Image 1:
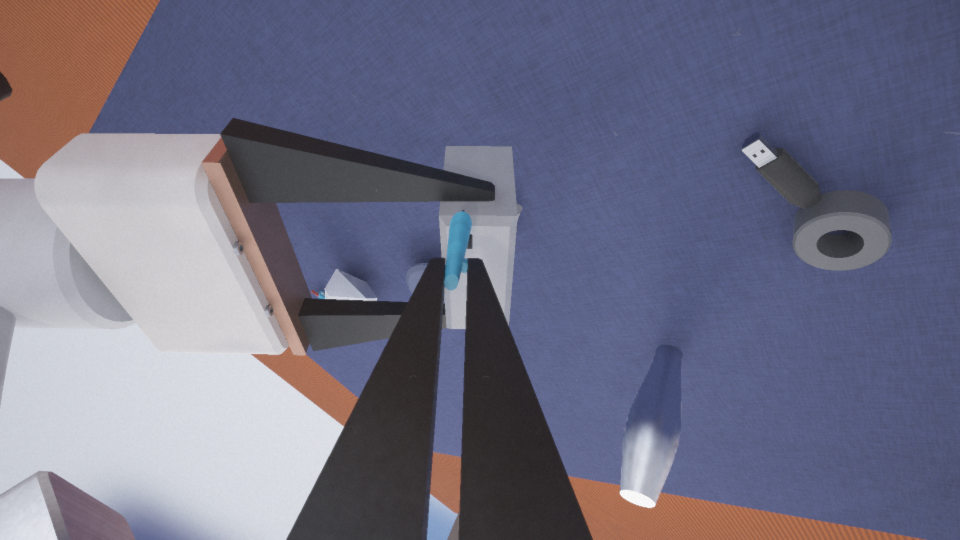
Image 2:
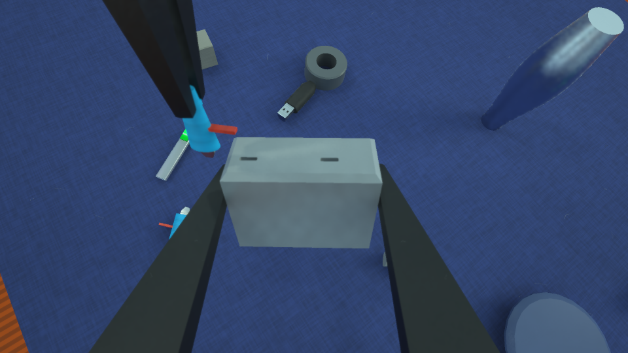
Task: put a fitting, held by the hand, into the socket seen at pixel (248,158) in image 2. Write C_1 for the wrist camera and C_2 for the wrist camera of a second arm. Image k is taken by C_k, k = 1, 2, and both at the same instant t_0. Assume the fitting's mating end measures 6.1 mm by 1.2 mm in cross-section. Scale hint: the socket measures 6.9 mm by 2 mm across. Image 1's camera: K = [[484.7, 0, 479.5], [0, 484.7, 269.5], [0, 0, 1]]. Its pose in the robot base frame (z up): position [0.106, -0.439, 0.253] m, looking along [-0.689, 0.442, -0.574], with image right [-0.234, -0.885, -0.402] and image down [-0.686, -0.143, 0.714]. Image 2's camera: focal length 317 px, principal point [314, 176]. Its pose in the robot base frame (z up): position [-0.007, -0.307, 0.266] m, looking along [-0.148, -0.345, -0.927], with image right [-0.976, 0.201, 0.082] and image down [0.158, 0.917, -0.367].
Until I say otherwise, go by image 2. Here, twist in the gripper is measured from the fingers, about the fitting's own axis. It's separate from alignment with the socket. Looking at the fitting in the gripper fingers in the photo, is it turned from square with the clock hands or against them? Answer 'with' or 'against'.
with
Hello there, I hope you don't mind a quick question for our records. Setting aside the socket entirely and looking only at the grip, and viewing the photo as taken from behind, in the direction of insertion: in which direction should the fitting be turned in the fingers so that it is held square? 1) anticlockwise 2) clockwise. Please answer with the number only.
1
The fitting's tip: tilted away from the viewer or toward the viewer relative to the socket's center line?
away
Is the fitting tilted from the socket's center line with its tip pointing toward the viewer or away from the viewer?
away
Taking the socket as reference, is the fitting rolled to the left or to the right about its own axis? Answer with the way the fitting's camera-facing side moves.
left
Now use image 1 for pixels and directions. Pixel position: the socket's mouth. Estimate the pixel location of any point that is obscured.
[469, 241]
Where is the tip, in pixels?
[462, 213]
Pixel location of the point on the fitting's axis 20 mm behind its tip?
[455, 256]
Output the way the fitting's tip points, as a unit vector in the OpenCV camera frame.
[0.08, -0.71, 0.70]
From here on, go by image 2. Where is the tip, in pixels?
[209, 156]
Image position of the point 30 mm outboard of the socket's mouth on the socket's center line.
[234, 89]
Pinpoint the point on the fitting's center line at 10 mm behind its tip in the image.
[202, 137]
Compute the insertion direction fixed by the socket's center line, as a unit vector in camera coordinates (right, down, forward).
[0.01, 0.71, 0.70]
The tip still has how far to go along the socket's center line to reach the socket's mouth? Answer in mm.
2 mm
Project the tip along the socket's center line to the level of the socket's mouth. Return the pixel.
[211, 161]
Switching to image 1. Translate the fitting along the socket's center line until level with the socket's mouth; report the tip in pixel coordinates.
[462, 208]
